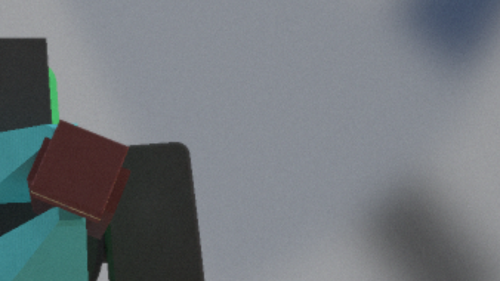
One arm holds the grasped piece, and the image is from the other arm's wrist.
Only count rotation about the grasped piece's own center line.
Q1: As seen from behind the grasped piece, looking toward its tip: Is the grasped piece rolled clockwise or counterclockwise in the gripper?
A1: Counterclockwise
